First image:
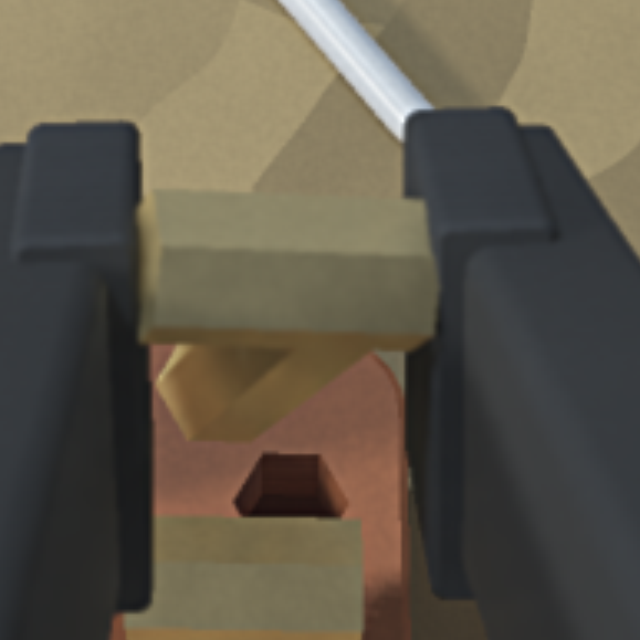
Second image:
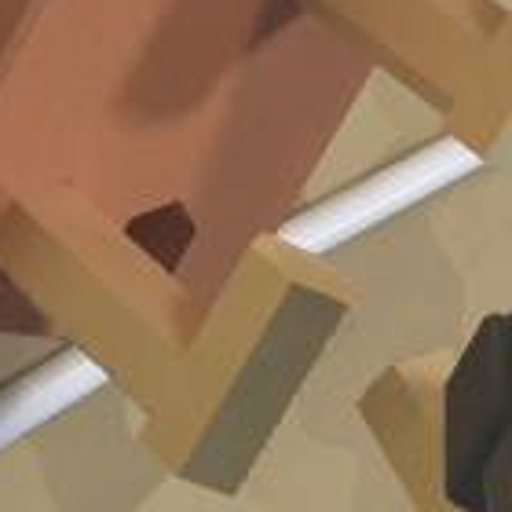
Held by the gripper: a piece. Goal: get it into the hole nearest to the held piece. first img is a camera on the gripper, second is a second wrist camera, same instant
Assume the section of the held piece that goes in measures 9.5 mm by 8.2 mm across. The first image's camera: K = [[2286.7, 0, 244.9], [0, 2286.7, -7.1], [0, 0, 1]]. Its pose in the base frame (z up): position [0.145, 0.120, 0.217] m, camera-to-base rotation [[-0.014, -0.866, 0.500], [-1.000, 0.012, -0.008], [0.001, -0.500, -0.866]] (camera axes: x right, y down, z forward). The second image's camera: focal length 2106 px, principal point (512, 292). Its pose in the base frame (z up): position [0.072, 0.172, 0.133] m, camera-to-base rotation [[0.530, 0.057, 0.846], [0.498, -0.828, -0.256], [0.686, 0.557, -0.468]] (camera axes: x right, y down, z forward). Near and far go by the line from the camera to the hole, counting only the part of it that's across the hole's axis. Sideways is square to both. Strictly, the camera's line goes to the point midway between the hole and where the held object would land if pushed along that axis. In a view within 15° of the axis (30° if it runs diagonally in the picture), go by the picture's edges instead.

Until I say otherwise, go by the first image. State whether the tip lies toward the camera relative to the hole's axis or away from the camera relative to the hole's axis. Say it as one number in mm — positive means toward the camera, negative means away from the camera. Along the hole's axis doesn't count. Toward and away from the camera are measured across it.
0.2

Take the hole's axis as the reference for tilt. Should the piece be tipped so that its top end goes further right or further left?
left

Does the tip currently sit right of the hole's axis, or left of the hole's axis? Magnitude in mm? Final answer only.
left, 6.0 mm

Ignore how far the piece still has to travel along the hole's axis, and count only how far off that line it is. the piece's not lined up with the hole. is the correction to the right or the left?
to the right

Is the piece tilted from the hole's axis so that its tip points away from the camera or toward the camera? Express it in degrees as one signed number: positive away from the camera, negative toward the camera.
8

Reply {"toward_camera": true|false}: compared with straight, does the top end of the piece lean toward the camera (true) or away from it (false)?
{"toward_camera": true}
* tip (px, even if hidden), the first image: (216, 387)
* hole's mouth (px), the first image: (291, 502)
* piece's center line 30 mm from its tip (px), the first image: (322, 291)
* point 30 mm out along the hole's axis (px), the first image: (298, 376)
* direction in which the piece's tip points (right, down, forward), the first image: [-0.23, 0.35, 0.91]
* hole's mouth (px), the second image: (150, 249)
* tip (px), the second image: (408, 383)
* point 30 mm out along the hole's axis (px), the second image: (387, 462)
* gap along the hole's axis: 28.0 mm
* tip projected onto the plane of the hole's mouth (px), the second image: (183, 188)
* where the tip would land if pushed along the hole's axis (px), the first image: (220, 503)
